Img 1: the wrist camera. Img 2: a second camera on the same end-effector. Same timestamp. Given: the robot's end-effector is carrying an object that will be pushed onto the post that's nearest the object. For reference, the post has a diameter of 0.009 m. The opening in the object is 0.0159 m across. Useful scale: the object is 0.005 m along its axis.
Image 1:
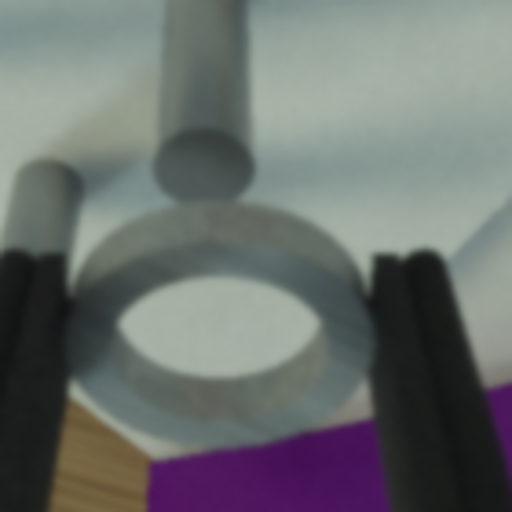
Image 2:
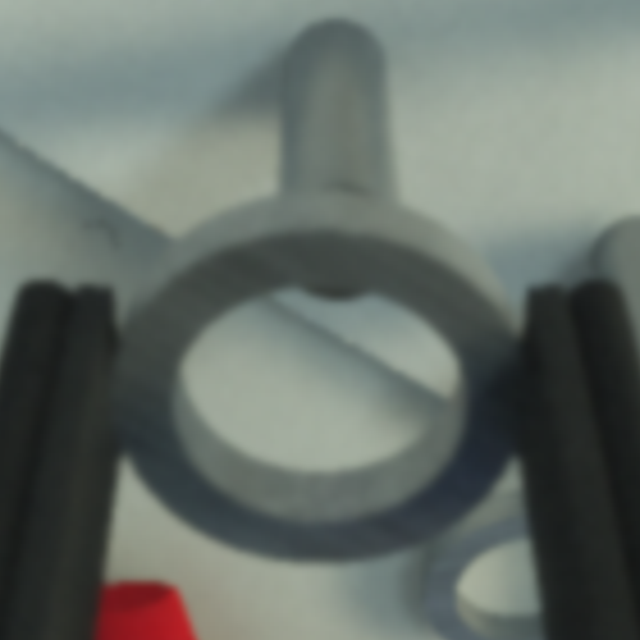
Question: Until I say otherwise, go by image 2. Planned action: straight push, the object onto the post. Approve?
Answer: Yes. It's lined up and straight, so push it straight on.
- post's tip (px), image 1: (203, 169)
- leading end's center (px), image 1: (219, 309)
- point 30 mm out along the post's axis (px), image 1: (199, 432)
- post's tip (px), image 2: (340, 244)
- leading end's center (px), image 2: (320, 362)
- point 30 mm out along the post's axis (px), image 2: (347, 529)
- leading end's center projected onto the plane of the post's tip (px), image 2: (320, 228)
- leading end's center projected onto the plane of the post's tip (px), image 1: (219, 180)
